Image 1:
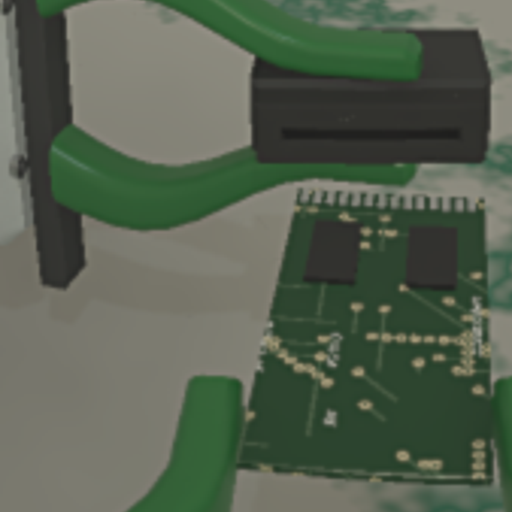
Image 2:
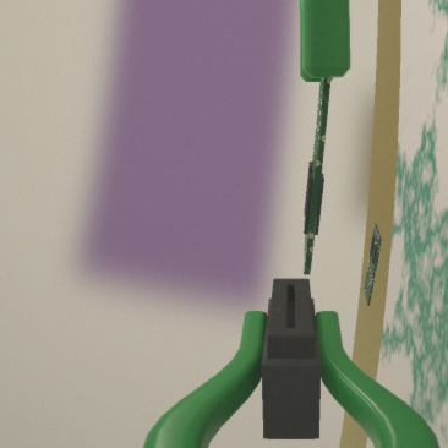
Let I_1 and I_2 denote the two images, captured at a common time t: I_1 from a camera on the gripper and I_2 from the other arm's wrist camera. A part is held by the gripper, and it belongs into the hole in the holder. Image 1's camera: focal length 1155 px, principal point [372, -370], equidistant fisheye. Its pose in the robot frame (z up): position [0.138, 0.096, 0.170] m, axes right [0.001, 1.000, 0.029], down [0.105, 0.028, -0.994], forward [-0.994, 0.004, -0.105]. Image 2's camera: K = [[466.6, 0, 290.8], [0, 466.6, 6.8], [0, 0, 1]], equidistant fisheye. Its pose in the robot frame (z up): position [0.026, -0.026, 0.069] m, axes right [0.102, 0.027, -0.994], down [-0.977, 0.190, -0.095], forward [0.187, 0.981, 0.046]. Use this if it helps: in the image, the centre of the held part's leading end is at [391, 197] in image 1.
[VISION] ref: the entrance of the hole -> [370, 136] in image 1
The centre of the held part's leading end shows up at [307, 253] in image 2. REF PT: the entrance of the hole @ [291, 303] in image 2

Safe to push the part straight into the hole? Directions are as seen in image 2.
Not yet. Swing the part's back end 5 degrees left and 4 degrees farther from the camera, pivoting on its tip. Shift the part 0.43 cm left and 0.33 cm closer to the camera. Then slide it straight in.
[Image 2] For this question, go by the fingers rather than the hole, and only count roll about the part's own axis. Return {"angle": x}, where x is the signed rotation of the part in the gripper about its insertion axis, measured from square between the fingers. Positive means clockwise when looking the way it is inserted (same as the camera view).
{"angle": 2}
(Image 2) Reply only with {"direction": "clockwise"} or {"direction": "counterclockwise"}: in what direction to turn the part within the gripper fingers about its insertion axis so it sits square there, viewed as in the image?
{"direction": "counterclockwise"}
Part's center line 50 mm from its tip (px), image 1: [369, 412]
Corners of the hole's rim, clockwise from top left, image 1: [282, 130], [459, 130], [458, 140], [282, 140]
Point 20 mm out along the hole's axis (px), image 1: [370, 190]
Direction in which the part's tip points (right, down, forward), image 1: [0.07, -0.10, 0.99]
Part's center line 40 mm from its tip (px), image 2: [321, 114]
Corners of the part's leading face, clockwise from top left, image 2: [304, 235], [309, 235], [310, 275], [303, 274]
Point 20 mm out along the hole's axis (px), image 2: [291, 238]
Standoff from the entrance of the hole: 1.44 cm
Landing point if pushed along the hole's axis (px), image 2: [306, 298]
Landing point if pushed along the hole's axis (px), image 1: [389, 158]
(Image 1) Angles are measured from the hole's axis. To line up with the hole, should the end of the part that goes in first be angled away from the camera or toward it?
away
